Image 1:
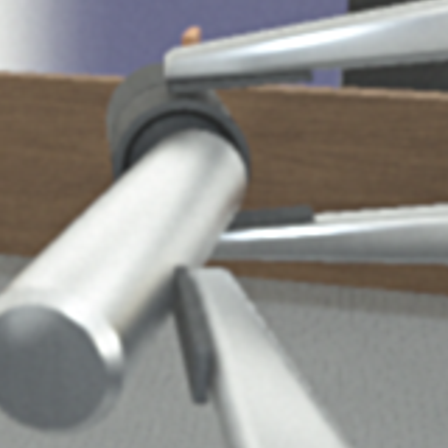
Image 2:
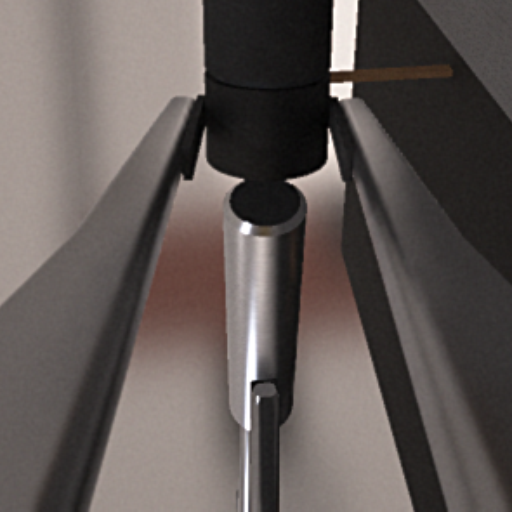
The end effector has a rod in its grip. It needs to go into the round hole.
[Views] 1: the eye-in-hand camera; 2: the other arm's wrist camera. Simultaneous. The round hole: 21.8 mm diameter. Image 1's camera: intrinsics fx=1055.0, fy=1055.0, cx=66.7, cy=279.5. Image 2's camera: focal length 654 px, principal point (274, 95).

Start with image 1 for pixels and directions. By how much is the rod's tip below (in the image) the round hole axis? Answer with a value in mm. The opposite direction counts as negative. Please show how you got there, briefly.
Leading end at (196, 179), round hole at (181, 168)
Gap along the axis ≈ 11.0 mm
Pushed straight in, it lands at (190, 166)
Its miss has a component of 2.7 px toward the top of the picture
Scale that way ≈ 4.6 px/mm
Offset = 2.7 / 4.6 = 0.6 mm
Final answer: -0.6

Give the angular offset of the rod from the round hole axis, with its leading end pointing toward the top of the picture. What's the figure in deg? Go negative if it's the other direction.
1

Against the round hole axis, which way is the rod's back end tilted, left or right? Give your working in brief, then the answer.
Leading end at (196, 179)
50 mm back along its center line: (130, 259)
If it were straight, that would be at (228, 258)
The difference has a component of 97.1 px left
At about 6.29 px/mm, that's 97.1 / 6.29 = 15.4 mm
Its back end leans asin(15.4 / 50) = 18° that way, so its leading end points right
Final answer: Left
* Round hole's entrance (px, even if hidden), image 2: (267, 155)
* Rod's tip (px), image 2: (265, 200)
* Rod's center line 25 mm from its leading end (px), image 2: (263, 267)
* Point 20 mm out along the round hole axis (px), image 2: (266, 229)
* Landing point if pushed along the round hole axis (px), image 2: (265, 158)
